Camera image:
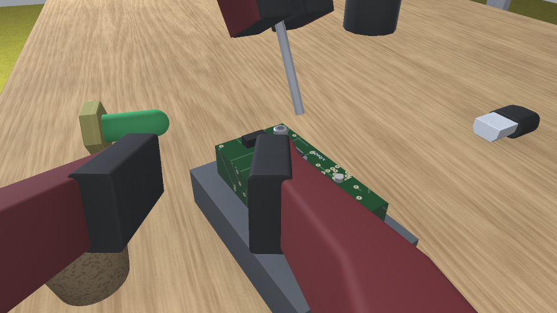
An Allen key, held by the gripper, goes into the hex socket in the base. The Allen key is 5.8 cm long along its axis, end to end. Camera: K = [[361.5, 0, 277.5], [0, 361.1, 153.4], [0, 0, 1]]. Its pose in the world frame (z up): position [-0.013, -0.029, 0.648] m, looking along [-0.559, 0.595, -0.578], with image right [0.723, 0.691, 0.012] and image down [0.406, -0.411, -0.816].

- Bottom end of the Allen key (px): [300, 114]
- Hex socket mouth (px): [280, 128]
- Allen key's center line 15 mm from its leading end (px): [290, 71]
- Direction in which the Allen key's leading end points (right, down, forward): [0.24, 0.93, 0.29]
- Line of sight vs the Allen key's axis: 78°
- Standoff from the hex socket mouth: 19.9 mm
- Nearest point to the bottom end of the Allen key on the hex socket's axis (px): [281, 85]
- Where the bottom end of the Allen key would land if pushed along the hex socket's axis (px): [297, 160]
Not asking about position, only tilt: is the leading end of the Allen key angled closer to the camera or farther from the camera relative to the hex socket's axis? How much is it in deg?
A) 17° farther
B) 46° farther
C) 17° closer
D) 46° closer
C
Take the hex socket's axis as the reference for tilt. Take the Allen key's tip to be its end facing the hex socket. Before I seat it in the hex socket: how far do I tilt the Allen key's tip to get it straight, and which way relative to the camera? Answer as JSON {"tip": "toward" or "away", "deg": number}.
{"tip": "away", "deg": 17}
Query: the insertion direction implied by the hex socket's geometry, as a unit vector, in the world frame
[0.00, 0.00, -1.00]
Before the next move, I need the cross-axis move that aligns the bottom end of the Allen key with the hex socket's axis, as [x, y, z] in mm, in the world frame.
[-20.7, 12.5, 0.0]
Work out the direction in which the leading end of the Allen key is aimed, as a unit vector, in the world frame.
[0.38, -0.04, -0.92]
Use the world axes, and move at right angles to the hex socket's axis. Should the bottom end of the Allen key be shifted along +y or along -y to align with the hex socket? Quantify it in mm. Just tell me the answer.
12.5 mm +y
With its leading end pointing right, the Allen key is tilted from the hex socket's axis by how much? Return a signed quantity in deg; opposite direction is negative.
+15
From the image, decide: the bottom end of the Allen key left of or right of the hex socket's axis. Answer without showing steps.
Right
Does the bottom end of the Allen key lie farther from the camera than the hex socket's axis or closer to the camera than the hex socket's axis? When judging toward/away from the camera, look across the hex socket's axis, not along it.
Closer
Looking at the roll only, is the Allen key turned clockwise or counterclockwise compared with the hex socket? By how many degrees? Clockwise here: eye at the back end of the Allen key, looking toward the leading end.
Hard to tell from this view: somewhere between 15° clockwise and 35° counterclockwise. A closer look or another angle would help.
